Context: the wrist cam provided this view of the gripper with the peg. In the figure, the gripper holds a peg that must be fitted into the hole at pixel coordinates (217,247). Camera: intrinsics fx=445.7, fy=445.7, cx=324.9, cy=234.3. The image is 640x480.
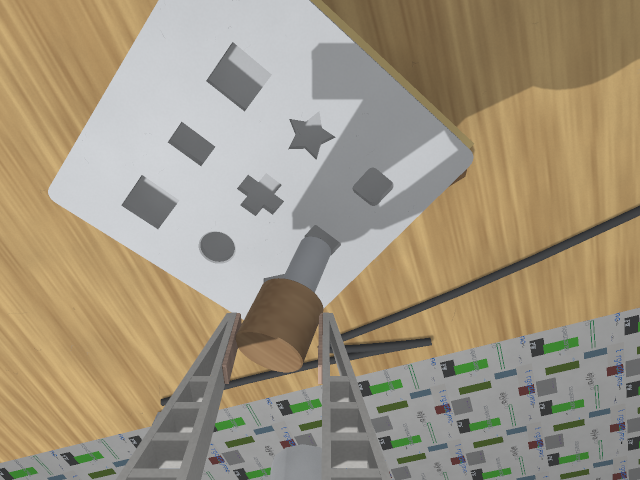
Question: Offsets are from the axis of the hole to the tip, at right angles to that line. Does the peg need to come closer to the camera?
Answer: No.
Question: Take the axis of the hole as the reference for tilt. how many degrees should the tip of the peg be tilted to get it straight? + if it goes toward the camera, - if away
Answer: -23°
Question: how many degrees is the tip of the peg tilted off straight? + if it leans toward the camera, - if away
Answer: +23°
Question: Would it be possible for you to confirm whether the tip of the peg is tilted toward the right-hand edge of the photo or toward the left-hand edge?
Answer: It is tilted toward the right-hand edge.
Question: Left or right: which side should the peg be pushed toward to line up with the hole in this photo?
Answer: left
